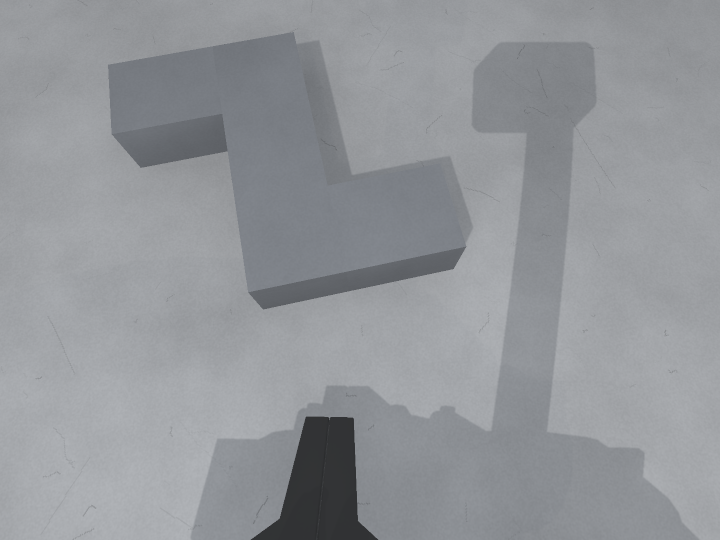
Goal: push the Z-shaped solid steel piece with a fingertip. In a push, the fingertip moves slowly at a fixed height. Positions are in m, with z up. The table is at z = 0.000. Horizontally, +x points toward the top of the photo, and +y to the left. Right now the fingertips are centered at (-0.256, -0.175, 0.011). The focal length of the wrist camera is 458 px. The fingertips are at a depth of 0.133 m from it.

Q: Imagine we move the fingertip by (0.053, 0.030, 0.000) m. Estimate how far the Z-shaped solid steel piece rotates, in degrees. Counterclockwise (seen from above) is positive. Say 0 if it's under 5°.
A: -12

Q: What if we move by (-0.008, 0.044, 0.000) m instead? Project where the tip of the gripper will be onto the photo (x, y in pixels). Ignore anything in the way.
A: (177, 456)
